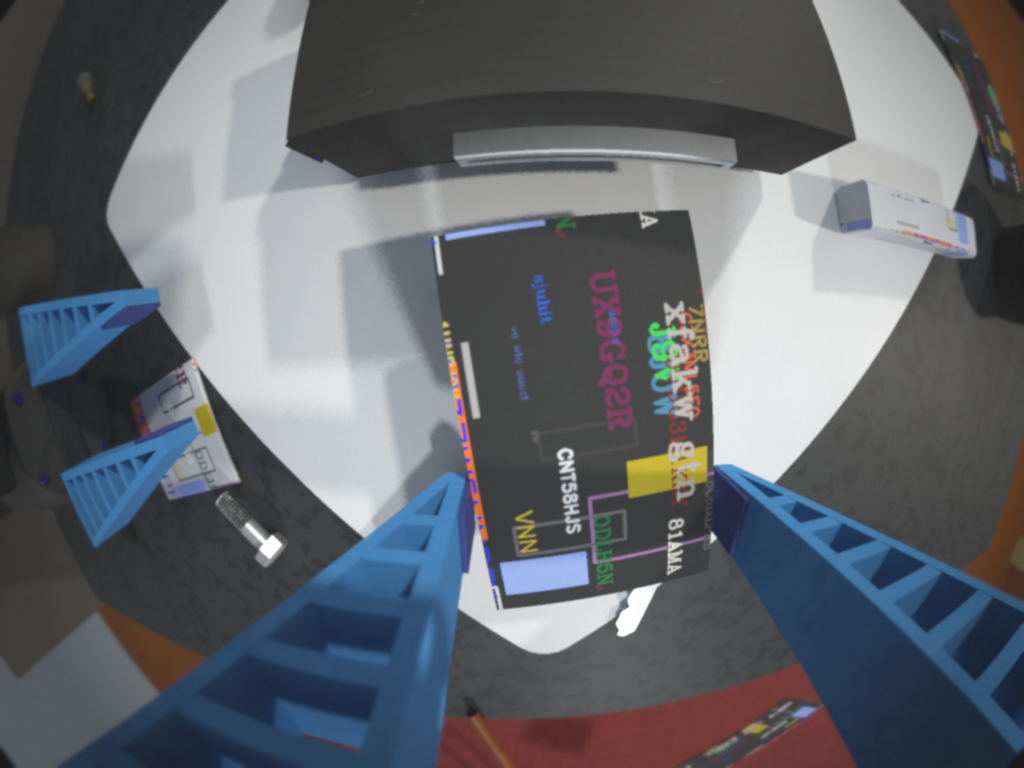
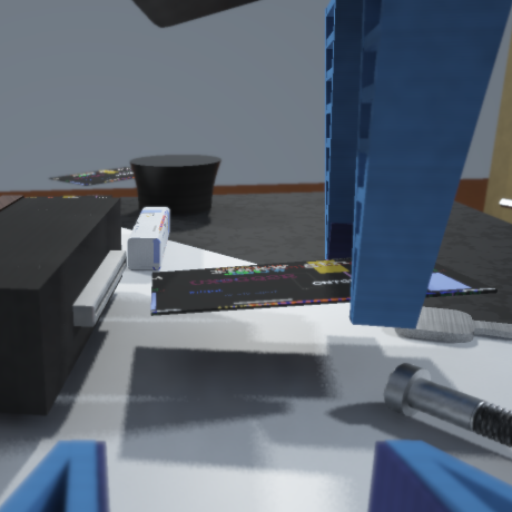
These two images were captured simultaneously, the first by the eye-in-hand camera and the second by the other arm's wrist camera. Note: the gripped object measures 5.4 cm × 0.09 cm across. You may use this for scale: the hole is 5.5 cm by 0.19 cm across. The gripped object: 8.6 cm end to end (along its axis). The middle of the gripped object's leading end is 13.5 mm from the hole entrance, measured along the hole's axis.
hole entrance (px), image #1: (600, 156)
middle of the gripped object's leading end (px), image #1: (565, 217)
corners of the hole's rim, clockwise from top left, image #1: (468, 160), (722, 164), (719, 167), (470, 163)
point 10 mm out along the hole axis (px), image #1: (603, 201)
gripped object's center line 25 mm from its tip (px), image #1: (584, 340)
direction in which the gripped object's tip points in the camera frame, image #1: [-0.15, -0.98, -0.13]
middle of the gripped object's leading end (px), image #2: (151, 291)
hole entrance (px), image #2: (112, 283)
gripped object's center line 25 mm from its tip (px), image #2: (235, 285)
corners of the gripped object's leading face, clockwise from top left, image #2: (152, 273), (152, 275), (150, 314), (150, 311)
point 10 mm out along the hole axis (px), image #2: (143, 284)
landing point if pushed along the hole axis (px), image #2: (107, 289)
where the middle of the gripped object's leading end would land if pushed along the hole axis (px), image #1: (561, 155)
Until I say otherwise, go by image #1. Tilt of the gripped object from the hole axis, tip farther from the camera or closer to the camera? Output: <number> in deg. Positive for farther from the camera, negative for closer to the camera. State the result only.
3
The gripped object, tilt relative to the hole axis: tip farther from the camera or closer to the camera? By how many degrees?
3° farther
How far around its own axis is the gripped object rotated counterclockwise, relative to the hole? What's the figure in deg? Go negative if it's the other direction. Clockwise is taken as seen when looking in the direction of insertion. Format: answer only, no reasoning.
-5
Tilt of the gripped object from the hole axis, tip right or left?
left
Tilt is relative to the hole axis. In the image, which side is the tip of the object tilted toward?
Left
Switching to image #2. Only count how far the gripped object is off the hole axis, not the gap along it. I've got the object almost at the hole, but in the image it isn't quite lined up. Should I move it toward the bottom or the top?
top
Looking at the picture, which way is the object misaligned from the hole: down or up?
Down
